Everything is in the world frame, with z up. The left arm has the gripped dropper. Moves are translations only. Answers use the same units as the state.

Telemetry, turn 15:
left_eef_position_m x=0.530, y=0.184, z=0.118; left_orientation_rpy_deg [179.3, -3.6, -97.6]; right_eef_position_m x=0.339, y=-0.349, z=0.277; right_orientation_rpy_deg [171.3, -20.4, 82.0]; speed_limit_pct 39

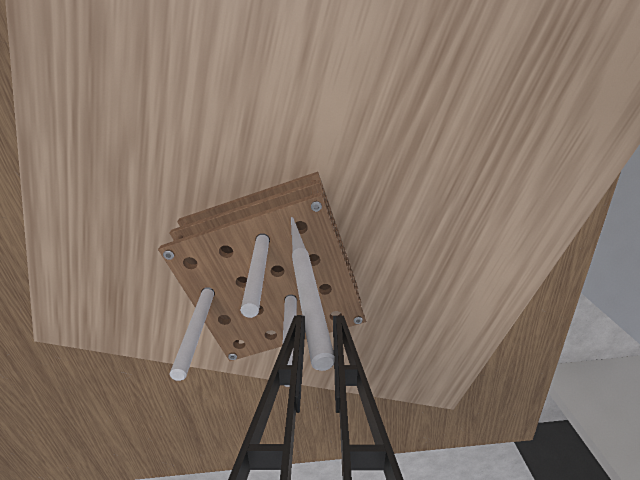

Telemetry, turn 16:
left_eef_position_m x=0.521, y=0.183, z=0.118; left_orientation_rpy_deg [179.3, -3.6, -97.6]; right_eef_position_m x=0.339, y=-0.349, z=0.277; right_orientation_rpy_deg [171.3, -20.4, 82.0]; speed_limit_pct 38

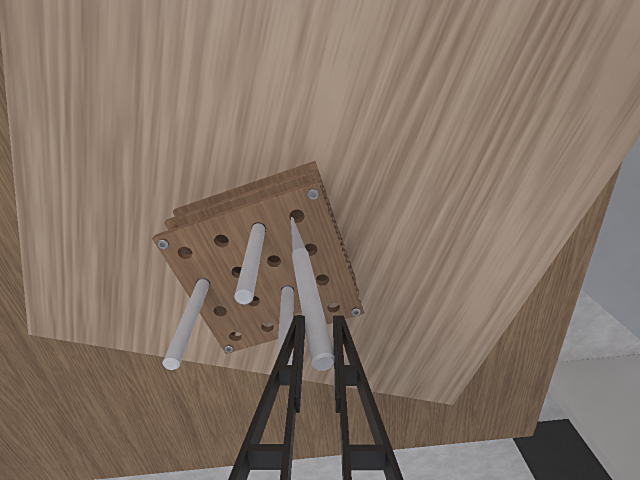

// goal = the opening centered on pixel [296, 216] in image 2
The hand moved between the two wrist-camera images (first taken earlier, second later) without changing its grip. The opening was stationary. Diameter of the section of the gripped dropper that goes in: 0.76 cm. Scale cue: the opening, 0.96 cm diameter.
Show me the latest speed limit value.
38%
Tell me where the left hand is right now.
x=0.521, y=0.183, z=0.118
